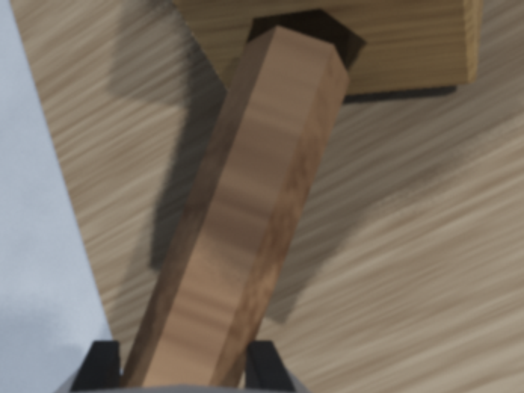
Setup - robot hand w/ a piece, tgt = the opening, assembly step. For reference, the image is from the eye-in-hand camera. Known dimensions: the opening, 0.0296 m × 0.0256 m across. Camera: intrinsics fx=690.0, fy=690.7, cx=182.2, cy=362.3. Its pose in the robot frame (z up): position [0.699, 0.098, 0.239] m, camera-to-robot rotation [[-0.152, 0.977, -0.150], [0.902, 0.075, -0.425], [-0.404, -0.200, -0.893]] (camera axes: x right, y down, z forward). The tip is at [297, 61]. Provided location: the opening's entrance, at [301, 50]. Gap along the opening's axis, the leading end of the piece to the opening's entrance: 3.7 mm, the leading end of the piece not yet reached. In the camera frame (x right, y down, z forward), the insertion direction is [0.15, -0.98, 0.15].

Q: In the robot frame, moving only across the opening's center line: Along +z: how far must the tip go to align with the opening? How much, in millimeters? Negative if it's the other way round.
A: -1
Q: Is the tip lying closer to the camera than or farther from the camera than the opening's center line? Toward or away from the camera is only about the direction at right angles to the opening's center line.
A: Closer
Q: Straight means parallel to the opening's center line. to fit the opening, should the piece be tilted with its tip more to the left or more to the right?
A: left
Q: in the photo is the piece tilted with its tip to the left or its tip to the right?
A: right
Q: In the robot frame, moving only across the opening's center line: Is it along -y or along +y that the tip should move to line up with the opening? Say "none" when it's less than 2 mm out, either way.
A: none
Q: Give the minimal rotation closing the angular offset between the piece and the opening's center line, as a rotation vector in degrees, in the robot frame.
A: [0, 1, 12]
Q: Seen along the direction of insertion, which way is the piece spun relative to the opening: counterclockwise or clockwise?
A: It's spun clockwise.
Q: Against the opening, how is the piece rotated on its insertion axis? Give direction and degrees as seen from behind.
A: Clockwise 24°
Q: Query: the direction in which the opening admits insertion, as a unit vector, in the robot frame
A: [-1.00, 0.00, 0.00]
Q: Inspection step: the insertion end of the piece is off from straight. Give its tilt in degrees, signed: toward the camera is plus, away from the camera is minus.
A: 3°
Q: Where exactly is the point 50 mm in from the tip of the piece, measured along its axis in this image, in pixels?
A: [223, 261]
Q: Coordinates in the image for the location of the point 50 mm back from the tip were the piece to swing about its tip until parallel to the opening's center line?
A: [269, 268]
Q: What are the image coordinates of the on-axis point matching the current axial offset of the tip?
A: [299, 64]
